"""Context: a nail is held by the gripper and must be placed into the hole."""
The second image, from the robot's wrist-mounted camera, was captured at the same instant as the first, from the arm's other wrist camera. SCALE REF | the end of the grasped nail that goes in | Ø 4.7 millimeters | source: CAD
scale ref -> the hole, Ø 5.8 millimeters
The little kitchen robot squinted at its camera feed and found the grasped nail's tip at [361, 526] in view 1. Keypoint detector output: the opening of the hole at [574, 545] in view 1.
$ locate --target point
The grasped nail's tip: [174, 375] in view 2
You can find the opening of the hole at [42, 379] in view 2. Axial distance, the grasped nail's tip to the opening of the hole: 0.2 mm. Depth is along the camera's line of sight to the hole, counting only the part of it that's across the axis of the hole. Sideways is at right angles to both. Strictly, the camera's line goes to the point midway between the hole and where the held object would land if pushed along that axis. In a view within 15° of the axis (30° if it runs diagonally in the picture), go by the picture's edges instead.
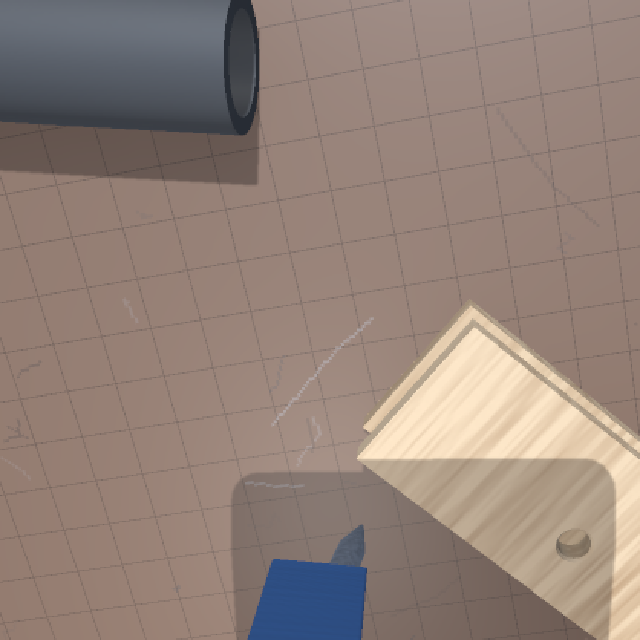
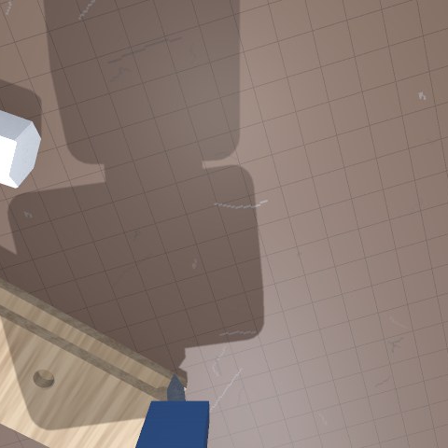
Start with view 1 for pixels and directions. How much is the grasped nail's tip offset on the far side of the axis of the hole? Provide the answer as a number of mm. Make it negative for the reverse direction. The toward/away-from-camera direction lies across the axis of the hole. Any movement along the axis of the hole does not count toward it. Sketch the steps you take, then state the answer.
View 1: tip at [361, 526], hole at [574, 545]
View 2: tip at [174, 375], hole at [42, 379]
Let g be the gap along the axis, d the offset away from view 1's camera, and s the offset to the right in view 1
s ≈ -37.1 mm
In view 1 it looks -11.7 mm out along the axis: 0.58 g + 0.79 d + 0.18 s = -11.7
In view 2 it looks -17.2 mm out along the axis: 0.62 g - 0.54 d + 0.56 s = -17.2
Solving: g = 0.1 mm, d = -6.5 mm
So: -6.5

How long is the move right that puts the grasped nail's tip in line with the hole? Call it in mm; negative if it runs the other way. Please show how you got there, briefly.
Tip at [361, 526], hole at [574, 545]
Gap along the axis ≈ 0.2 mm
Pushed straight in, it lands at [361, 525]
Its miss has a component of 210.9 px left
Scale that way ≈ 5.69 px/mm
Offset = 210.9 / 5.69 = 37.1 mm
So: 37.1

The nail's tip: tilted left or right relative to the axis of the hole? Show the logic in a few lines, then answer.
Tip at [361, 526]
10 mm back along its center line: [346, 559]
If it were straight, that would be at [355, 561]
The difference has a component of 8.9 px left
At about 6.09 px/mm, that's 8.9 / 6.09 = 1.5 mm
Its tail end leans asin(1.5 / 10) = 9° that way, so its tip points right
So: right

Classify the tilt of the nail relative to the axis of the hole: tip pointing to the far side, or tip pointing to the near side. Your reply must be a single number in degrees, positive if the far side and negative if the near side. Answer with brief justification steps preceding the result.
Tip at [361, 526]
10 mm back along its center line: [346, 559]
If it were straight, that would be at [355, 561]
The difference has a component of 1.9 px to the near side
At about 5.39 px/mm, that's 1.9 / 5.39 = 0.4 mm
Its tail end leans asin(0.4 / 10) = 2° that way, so its tip points to the far side
So: 2

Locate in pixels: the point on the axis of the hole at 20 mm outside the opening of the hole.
[599, 627]

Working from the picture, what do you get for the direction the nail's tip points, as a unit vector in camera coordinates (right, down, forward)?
[0.18, -0.22, 0.96]

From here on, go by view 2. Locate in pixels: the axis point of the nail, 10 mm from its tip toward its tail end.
[176, 396]

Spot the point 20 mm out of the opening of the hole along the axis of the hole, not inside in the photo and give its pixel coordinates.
[10, 428]

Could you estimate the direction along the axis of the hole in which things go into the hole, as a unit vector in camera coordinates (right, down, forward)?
[-0.03, -0.25, 0.97]

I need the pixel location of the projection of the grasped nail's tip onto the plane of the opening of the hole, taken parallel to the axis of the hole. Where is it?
[174, 374]
